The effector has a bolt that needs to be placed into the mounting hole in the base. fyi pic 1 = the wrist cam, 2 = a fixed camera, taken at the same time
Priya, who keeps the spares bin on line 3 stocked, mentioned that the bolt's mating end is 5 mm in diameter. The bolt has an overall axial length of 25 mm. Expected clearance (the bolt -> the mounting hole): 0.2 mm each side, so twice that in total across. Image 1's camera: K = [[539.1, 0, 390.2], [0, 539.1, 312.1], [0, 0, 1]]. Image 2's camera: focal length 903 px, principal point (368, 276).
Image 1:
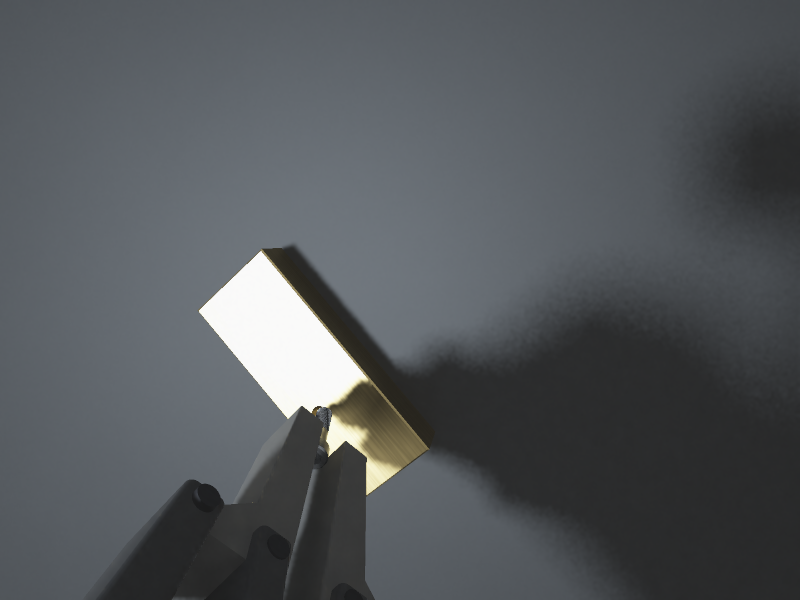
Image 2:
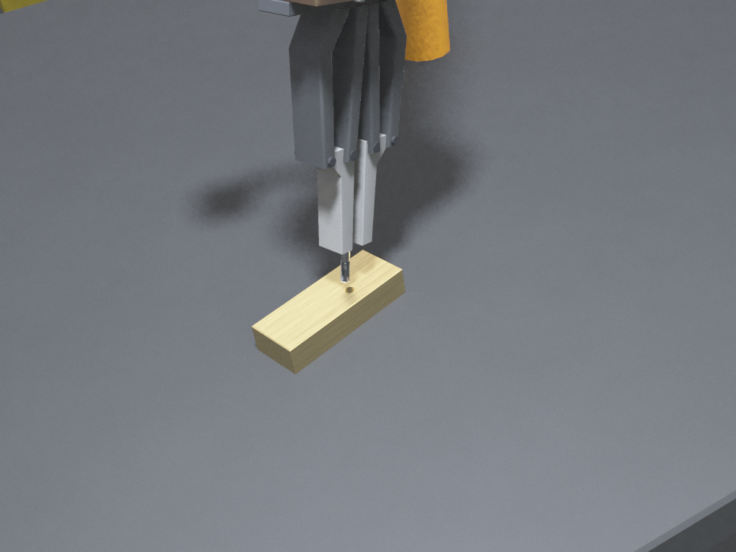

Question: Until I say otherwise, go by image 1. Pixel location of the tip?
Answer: (324, 413)
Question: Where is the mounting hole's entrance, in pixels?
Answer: (319, 414)
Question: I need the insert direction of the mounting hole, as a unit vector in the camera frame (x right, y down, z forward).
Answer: [0.19, -0.13, 0.97]
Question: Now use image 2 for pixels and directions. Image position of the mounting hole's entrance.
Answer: (349, 289)
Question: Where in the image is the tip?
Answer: (344, 280)
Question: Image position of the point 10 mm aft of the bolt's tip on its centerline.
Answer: (345, 263)
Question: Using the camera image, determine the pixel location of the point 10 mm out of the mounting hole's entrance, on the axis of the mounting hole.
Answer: (346, 275)
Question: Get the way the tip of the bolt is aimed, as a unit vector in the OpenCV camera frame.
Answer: [-0.03, 0.90, 0.44]
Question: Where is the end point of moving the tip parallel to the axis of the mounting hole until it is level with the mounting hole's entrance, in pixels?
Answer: (346, 286)
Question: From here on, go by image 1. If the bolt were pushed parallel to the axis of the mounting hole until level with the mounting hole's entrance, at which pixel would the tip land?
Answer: (328, 409)
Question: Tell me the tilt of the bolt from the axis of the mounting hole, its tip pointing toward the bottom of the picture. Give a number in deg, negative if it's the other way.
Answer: -10
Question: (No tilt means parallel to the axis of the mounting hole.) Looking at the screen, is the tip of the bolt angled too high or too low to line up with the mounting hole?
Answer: Too high
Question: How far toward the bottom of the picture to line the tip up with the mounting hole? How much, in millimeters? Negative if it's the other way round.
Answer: 2
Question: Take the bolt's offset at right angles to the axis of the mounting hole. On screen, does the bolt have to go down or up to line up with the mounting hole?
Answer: Down
